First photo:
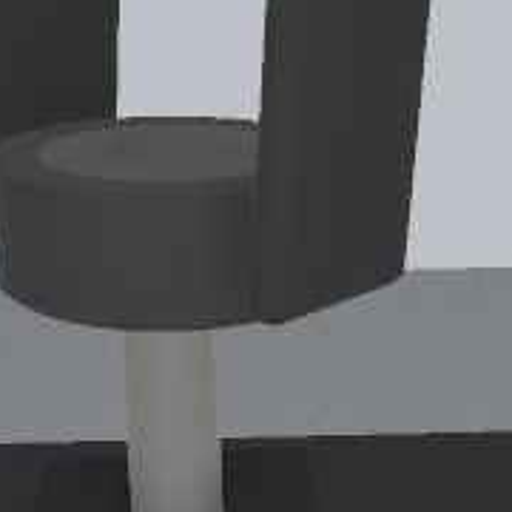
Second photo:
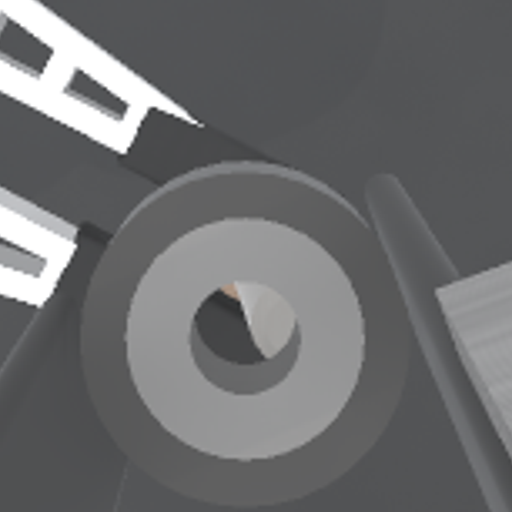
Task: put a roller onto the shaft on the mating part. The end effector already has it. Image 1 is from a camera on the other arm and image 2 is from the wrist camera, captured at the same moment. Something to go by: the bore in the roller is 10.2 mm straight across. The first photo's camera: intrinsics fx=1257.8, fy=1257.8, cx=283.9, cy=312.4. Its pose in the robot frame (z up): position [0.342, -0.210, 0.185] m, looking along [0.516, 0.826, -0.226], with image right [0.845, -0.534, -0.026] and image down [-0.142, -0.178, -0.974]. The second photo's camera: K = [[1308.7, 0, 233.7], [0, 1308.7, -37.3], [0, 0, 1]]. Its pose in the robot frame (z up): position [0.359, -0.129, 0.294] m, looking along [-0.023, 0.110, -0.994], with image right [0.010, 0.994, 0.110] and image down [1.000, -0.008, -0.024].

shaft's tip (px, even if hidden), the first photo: [164, 282]
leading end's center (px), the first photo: [170, 273]
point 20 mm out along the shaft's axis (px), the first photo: [151, 60]
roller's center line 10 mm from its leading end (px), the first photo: [168, 160]
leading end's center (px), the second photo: [245, 312]
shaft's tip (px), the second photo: [294, 325]
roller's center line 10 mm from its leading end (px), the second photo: [245, 336]
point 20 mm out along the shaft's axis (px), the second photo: [319, 376]
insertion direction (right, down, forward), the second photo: [-0.06, 0.06, 1.00]
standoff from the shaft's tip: 2.2 mm
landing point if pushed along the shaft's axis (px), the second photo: [243, 308]
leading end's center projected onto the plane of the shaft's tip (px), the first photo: [172, 298]

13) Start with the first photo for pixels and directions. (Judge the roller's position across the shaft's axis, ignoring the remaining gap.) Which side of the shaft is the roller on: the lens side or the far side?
the lens side

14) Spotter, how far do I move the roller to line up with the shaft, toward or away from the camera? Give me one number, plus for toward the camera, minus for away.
-5.5 mm

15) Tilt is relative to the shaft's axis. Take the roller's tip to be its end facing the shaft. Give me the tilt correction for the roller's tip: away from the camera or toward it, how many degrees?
Toward the camera, 3°

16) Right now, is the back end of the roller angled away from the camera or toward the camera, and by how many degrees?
Toward the camera, 3 degrees
